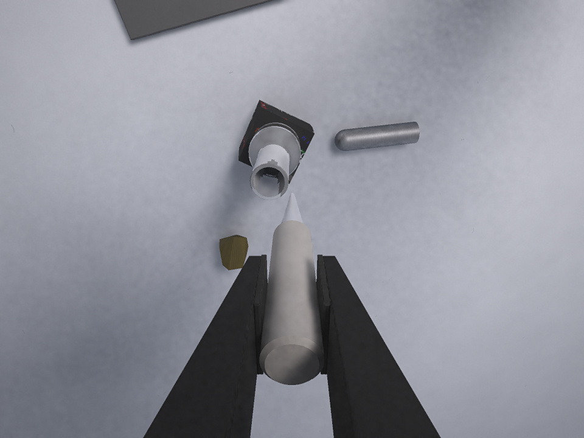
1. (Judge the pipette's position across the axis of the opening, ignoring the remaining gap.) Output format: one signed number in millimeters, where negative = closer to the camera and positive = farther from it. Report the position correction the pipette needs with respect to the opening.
-1
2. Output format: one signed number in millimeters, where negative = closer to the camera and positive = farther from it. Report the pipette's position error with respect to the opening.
1
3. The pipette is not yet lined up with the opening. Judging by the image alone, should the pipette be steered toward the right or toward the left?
Toward the left
